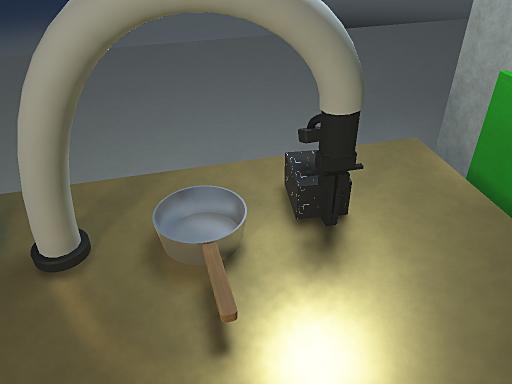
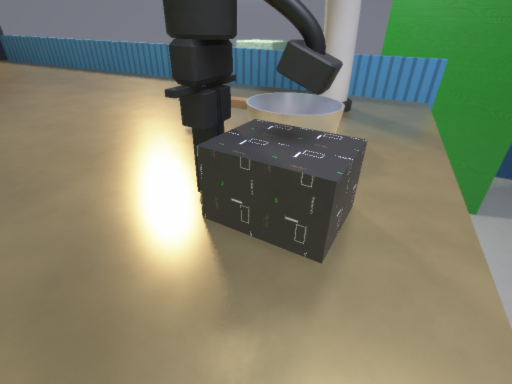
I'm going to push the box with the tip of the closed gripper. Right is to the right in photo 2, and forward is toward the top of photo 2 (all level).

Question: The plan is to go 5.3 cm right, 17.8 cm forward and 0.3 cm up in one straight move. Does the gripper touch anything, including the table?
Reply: Yes
